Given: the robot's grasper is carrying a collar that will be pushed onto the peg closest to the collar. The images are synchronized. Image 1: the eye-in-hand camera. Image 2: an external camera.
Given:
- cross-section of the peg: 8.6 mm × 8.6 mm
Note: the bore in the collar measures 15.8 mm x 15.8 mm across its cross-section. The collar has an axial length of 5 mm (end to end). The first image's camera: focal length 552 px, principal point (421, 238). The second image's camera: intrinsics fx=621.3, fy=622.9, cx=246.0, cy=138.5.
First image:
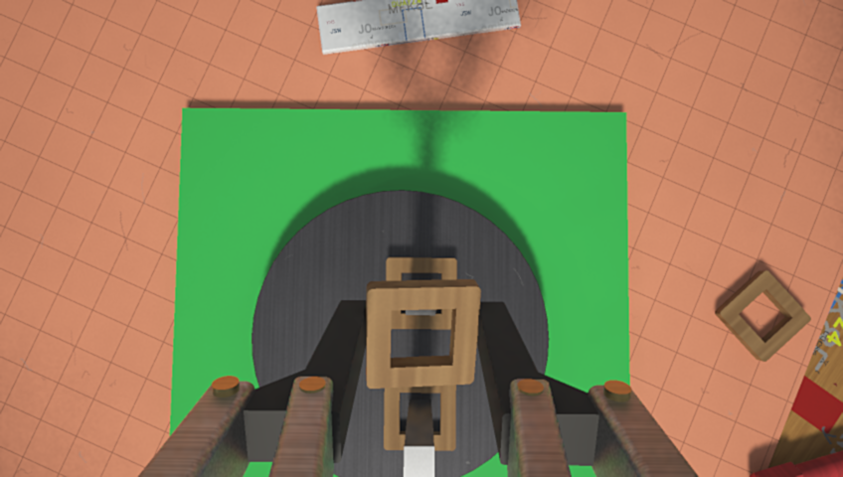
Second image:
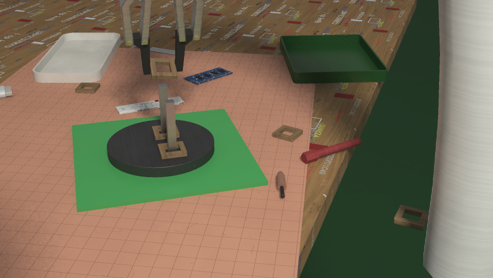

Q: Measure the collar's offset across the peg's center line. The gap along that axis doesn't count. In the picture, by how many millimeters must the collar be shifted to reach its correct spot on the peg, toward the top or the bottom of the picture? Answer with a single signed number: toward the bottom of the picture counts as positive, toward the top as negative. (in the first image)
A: -6.4 mm

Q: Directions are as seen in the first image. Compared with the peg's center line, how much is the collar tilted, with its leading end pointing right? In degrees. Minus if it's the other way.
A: -8

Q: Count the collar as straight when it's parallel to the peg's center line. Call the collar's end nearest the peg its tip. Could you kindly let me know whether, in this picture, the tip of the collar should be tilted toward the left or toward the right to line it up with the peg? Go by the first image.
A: The tip should be tilted toward the right.

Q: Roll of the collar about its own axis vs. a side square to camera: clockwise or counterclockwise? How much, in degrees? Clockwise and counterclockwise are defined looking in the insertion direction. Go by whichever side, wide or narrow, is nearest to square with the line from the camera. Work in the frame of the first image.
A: 16 degrees clockwise

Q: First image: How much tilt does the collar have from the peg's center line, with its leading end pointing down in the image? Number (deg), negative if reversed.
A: -23
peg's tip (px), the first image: (420, 300)
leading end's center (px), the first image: (420, 329)
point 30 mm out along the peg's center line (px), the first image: (420, 306)
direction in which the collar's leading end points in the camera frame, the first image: [-0.14, -0.33, 0.93]
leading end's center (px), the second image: (162, 70)
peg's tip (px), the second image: (162, 85)
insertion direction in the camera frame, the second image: [0.00, 0.89, 0.45]
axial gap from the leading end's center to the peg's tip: 19.1 mm
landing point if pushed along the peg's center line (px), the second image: (163, 87)
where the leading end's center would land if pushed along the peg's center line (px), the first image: (420, 322)

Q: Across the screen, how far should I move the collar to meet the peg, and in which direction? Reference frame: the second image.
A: 0.8 mm to the left

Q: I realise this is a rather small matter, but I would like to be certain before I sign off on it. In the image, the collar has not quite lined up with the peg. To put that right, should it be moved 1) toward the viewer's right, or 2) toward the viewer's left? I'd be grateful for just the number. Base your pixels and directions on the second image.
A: 2
